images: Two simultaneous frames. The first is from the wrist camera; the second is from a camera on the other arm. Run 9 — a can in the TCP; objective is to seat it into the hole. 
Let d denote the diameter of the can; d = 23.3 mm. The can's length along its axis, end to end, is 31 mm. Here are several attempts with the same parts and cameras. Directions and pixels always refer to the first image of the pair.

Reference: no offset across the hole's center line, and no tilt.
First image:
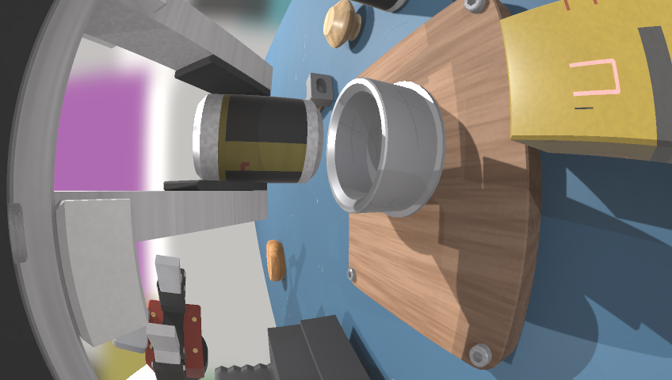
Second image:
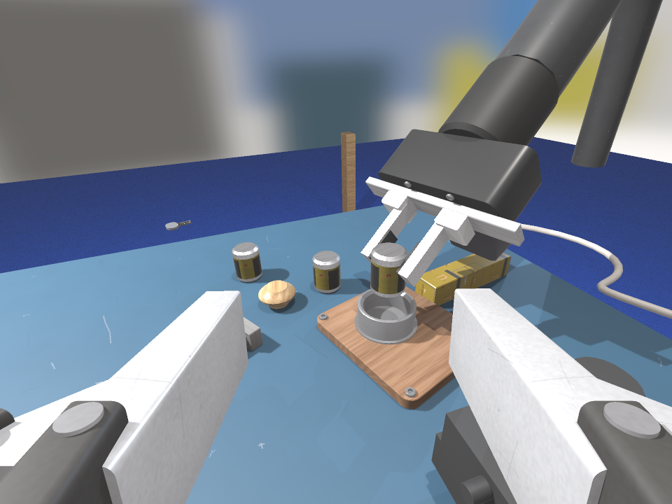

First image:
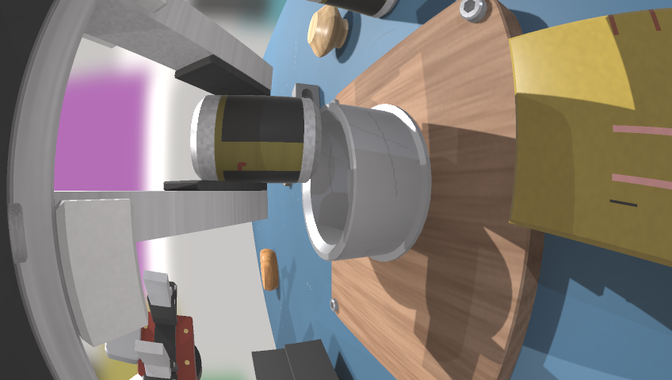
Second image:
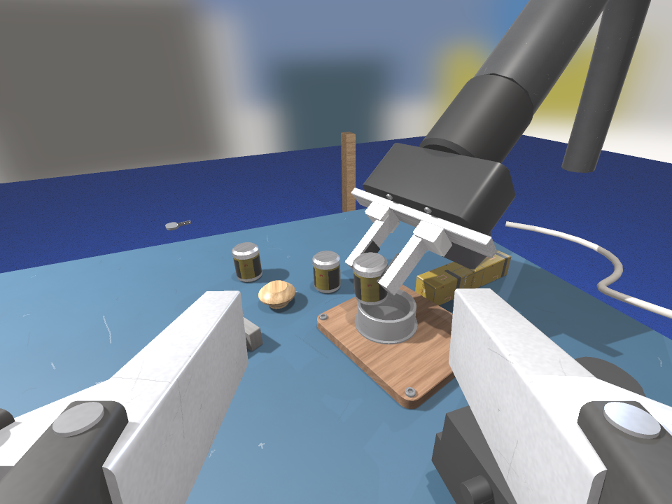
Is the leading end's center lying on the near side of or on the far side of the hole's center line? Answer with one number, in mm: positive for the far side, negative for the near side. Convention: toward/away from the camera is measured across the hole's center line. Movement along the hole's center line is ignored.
5.3

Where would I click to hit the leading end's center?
(313, 140)

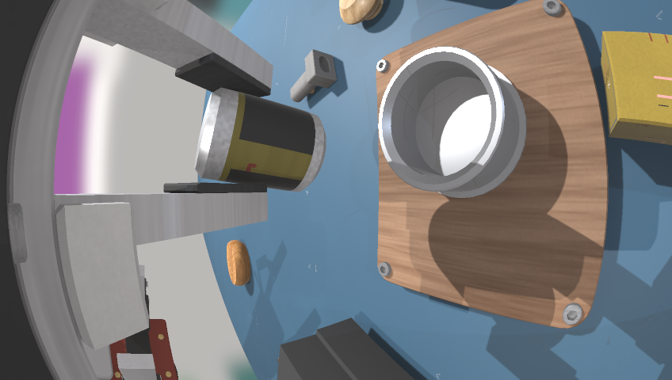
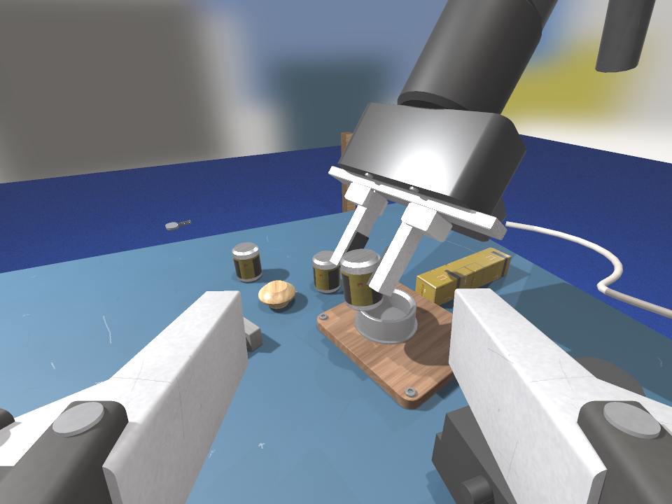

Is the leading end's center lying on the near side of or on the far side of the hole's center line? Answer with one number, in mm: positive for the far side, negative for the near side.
25.3

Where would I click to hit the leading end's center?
(308, 153)
